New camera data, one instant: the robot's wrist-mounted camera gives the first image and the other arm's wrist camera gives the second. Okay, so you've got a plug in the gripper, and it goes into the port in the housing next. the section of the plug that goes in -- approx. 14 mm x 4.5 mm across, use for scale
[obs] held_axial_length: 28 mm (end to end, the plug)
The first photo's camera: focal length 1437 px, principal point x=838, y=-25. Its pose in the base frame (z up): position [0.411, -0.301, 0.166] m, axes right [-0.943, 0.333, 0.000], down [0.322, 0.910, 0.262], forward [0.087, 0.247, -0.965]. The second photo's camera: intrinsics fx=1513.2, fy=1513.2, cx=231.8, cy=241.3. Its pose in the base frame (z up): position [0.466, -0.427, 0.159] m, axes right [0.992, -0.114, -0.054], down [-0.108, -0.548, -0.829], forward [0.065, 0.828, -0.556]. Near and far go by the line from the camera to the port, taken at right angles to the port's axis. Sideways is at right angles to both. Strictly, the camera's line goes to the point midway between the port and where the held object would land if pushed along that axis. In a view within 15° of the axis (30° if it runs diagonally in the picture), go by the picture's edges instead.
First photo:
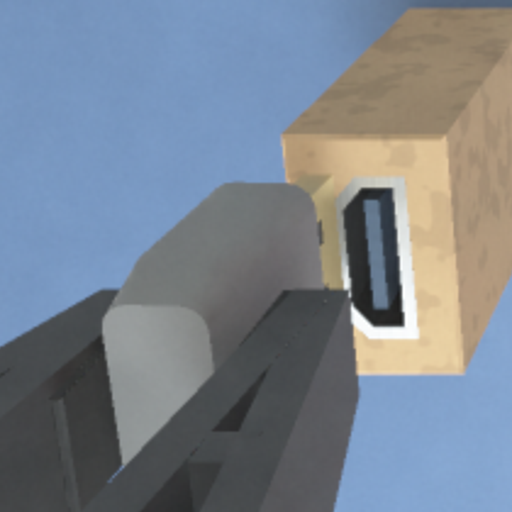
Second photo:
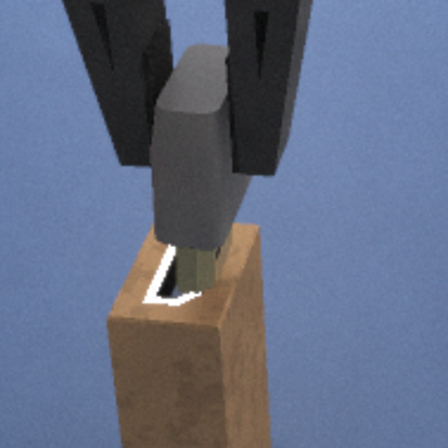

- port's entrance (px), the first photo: x=373, y=258
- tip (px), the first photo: x=316, y=243
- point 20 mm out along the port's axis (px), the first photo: x=296, y=370
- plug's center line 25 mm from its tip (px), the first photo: x=186, y=393
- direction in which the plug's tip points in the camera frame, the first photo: [0.04, -0.27, 0.96]
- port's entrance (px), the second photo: x=185, y=268
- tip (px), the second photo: x=207, y=264
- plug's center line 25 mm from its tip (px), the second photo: x=202, y=98
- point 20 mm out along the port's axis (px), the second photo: x=174, y=141
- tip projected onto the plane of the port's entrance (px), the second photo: x=208, y=283
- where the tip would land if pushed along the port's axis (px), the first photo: x=328, y=228
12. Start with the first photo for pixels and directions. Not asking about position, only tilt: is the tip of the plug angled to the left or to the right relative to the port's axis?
right
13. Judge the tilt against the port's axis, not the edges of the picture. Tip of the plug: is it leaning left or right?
Right.
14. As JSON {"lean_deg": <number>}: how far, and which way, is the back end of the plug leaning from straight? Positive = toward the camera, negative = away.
{"lean_deg": -2}
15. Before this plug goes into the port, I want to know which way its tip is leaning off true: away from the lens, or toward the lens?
Toward the lens
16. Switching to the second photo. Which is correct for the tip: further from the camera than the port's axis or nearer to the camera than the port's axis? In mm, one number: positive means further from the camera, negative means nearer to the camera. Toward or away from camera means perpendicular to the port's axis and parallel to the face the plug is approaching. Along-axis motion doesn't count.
-4.1
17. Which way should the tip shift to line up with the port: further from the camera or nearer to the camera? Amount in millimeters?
further, 4.1 mm
